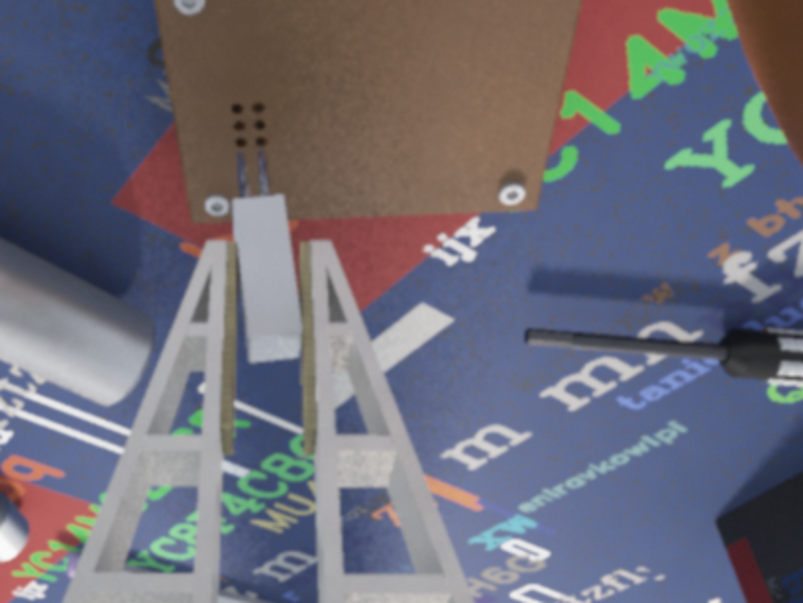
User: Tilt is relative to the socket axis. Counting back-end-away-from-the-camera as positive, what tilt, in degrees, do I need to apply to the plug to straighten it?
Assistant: -20 degrees
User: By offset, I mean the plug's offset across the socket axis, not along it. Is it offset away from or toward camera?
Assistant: Away
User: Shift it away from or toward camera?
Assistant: Toward
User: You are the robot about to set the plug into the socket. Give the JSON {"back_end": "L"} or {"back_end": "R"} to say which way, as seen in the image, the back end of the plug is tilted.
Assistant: {"back_end": "R"}
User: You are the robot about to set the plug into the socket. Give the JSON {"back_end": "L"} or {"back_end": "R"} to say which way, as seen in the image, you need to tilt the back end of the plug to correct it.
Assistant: {"back_end": "L"}
